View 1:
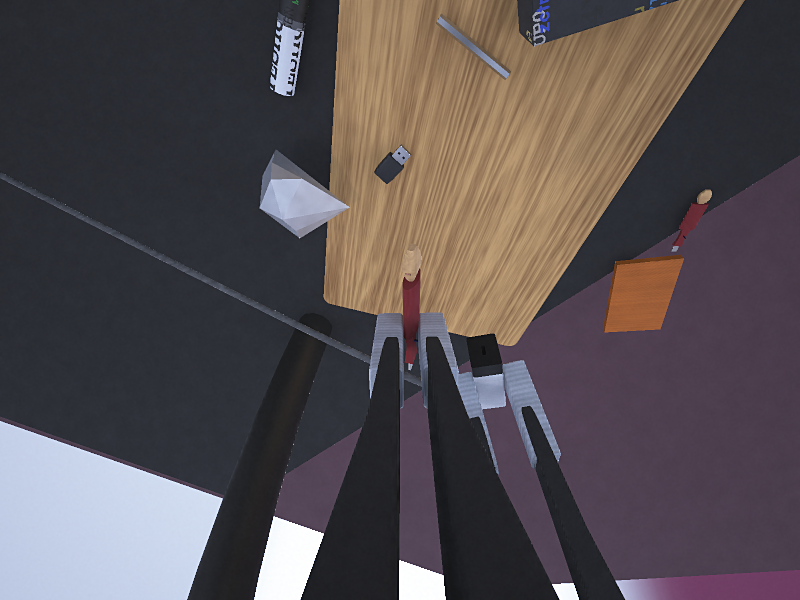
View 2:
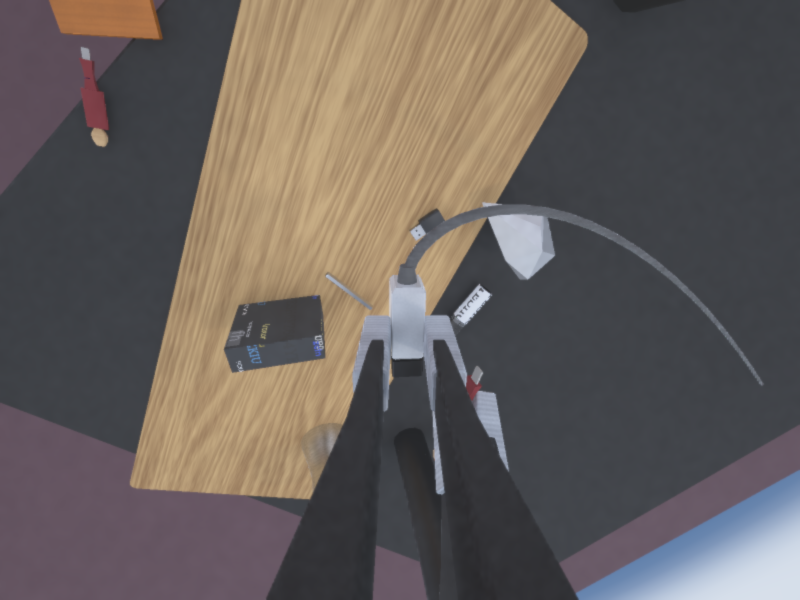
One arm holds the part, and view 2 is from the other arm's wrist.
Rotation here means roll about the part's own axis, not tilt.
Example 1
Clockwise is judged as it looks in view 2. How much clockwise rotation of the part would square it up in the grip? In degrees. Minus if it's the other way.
17

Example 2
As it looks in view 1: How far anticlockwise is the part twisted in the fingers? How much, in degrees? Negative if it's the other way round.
-17

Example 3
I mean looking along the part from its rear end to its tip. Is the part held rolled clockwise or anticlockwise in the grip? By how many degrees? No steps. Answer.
Clockwise, 17°
